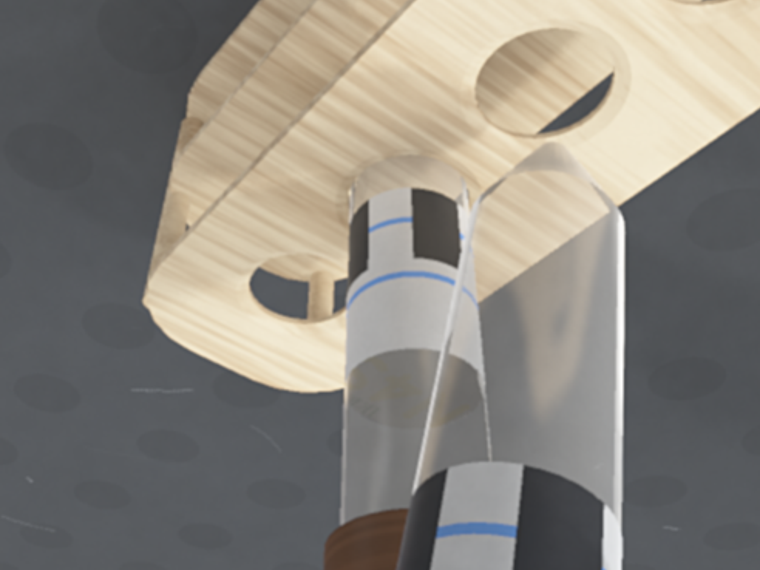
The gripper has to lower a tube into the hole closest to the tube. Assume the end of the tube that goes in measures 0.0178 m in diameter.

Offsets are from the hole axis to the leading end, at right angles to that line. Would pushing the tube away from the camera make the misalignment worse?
Yes

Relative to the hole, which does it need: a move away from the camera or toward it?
toward

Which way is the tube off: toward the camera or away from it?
Away from the camera, 2.8 mm.

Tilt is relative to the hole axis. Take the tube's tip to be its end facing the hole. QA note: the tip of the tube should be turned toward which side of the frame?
Left

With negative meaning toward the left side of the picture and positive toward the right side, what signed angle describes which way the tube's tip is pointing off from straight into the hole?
+9°

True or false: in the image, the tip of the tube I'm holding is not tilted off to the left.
True

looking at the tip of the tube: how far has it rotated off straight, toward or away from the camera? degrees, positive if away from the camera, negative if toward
+9°

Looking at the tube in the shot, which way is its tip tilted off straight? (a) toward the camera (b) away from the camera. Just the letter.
b

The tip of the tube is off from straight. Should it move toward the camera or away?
toward
